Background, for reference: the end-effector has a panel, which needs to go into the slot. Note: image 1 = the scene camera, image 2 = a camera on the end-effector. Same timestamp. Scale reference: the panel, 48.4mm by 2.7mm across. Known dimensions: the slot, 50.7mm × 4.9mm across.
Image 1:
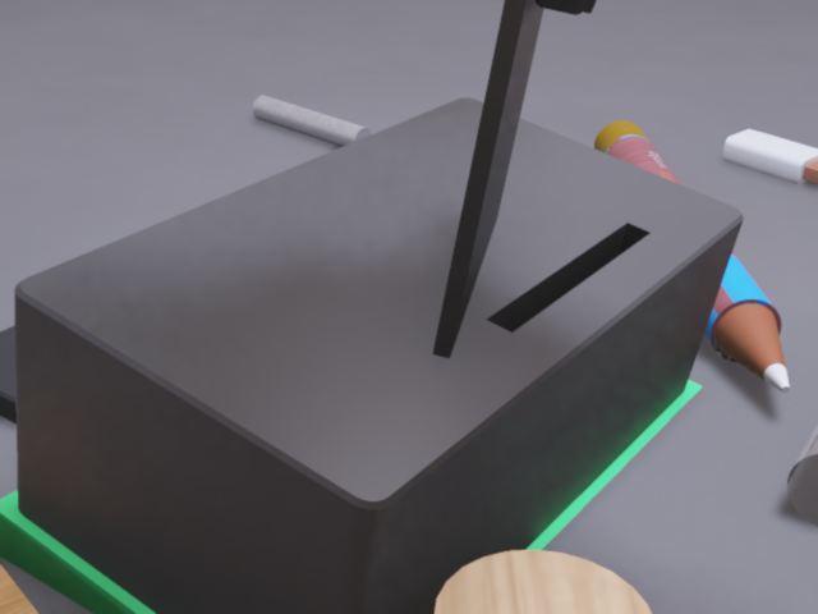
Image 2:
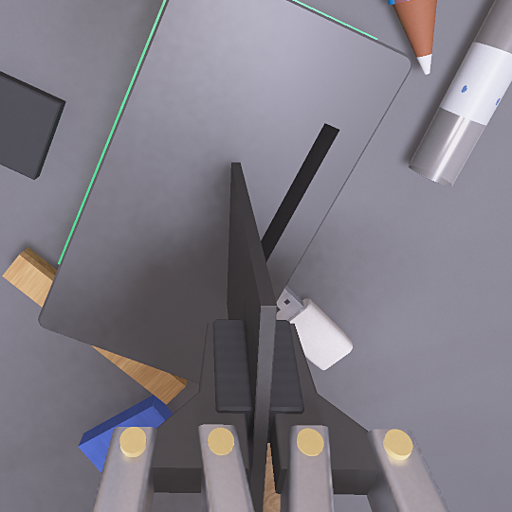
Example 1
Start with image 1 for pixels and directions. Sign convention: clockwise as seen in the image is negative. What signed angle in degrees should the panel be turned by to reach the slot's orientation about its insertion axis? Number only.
-23

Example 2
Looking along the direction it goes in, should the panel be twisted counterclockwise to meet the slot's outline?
No.

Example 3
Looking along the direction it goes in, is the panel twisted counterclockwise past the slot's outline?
Yes.

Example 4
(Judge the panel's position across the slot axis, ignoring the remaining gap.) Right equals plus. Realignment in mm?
17.2 mm

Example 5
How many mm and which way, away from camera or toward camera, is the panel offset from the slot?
11.6 mm toward the camera.

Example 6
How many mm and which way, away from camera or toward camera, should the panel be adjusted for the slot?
11.6 mm away from the camera.
